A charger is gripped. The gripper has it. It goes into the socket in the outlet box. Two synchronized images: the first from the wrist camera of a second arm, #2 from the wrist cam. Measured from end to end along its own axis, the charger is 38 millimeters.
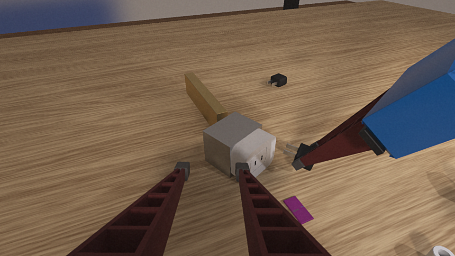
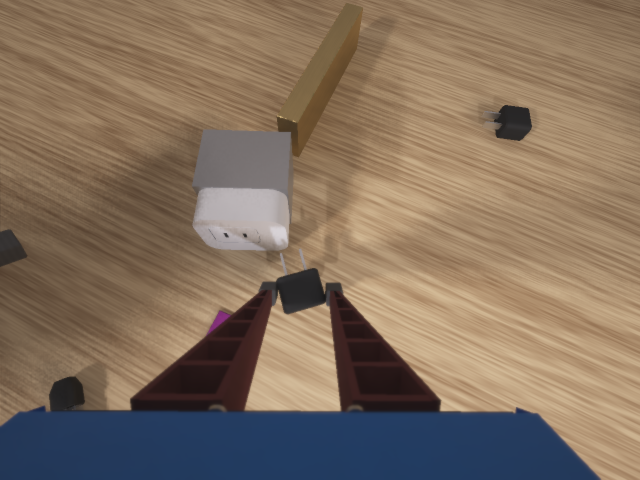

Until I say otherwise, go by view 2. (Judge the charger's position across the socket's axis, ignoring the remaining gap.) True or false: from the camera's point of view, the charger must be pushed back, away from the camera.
True

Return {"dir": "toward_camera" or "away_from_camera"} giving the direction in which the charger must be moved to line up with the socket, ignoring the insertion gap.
{"dir": "away_from_camera"}

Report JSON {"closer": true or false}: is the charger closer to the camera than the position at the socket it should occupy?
{"closer": true}

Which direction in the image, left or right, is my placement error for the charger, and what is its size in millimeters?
Right, 36.7 mm

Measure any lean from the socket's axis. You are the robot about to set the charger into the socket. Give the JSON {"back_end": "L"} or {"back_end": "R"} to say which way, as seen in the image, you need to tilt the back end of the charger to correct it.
{"back_end": "L"}

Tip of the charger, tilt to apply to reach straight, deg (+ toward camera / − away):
-6°
